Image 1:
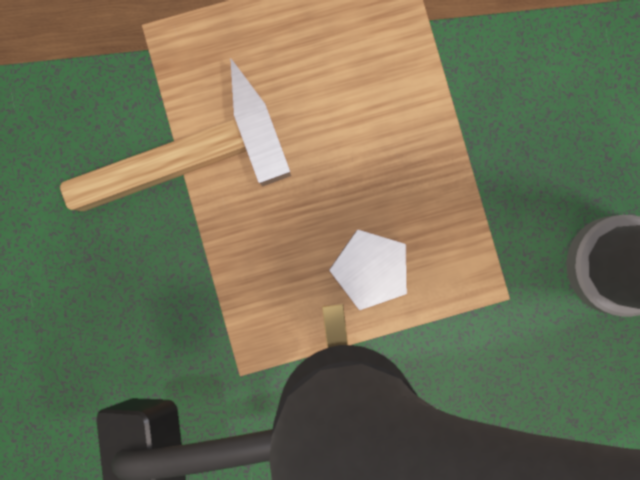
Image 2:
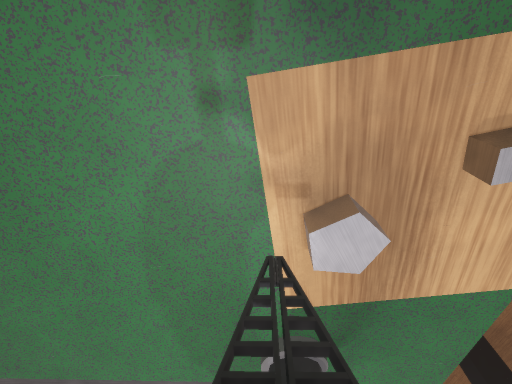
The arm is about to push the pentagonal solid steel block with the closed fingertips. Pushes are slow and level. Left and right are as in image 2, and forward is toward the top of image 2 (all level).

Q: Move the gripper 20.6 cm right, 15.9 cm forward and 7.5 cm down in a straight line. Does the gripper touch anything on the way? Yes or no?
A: Yes
